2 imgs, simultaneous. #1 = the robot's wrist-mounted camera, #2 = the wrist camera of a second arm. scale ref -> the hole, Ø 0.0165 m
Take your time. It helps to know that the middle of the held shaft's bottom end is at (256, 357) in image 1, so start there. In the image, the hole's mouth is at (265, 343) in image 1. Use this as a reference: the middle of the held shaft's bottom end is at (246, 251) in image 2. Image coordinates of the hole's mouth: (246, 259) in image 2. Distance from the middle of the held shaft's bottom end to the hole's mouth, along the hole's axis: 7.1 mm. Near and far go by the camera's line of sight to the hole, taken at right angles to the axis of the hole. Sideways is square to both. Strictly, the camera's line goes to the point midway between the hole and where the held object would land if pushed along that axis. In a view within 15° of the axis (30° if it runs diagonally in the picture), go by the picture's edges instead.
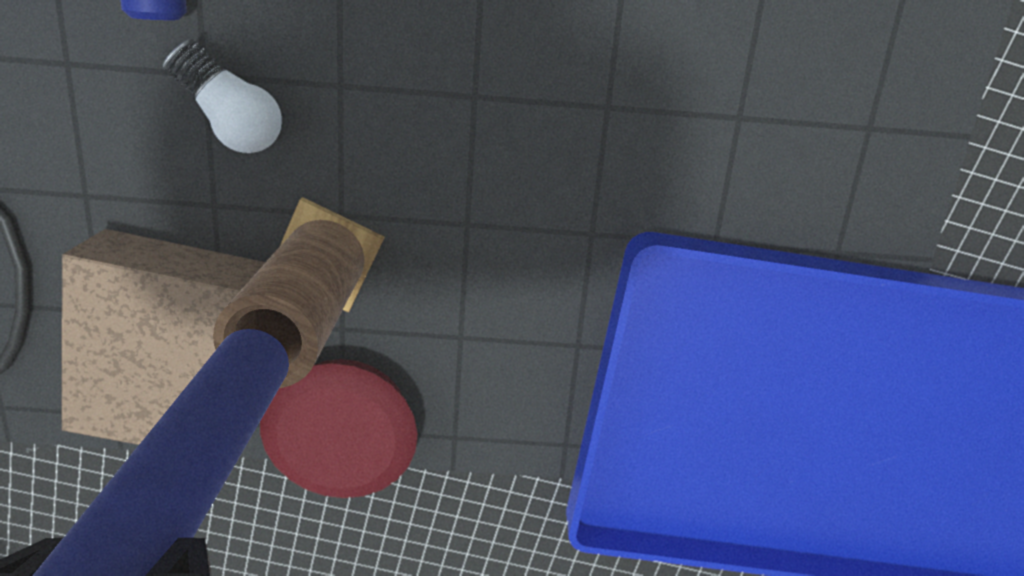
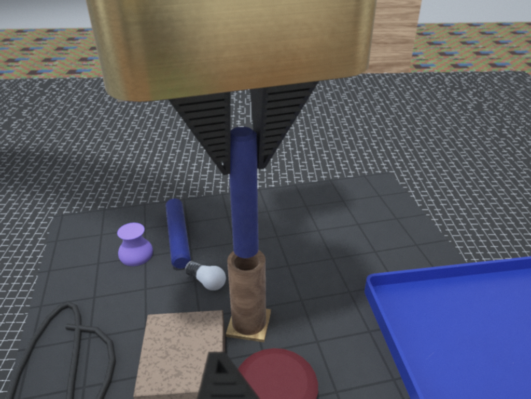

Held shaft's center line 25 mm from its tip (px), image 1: (217, 414)
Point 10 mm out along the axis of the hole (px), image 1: (252, 362)
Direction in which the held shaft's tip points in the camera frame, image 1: [0.00, -0.37, 0.93]
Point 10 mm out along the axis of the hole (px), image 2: (245, 248)
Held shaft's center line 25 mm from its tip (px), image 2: (244, 221)
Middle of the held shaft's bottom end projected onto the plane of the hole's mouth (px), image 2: (246, 259)
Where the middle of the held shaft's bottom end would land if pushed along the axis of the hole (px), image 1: (265, 343)
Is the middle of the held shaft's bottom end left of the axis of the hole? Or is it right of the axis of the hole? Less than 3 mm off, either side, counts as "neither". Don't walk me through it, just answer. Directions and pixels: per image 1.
neither
